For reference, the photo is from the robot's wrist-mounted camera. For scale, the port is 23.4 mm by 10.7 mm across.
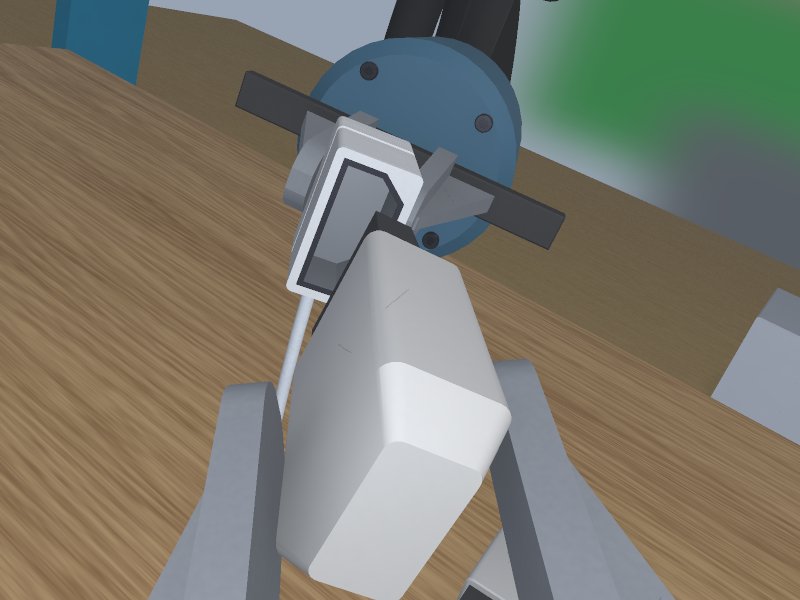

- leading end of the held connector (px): (371, 284)
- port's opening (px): (353, 235)
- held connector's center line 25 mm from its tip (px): (378, 364)
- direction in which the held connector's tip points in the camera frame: [-0.07, -0.44, 0.90]
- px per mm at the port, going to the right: 5.6
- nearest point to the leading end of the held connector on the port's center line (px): (354, 272)
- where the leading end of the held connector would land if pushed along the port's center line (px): (368, 245)
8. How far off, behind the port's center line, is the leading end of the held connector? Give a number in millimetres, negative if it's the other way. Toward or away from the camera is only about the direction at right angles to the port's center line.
2.2
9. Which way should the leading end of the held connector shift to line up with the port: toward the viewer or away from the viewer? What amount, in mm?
toward, 2.2 mm
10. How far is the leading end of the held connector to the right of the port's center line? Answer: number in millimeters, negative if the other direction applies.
2.6
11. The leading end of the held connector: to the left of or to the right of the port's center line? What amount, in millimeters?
right, 2.6 mm
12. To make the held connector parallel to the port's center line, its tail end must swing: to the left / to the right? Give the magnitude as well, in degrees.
0°
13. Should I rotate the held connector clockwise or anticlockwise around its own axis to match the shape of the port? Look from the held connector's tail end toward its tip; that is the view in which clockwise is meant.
anticlockwise
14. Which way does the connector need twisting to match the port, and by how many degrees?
Counterclockwise, 6°
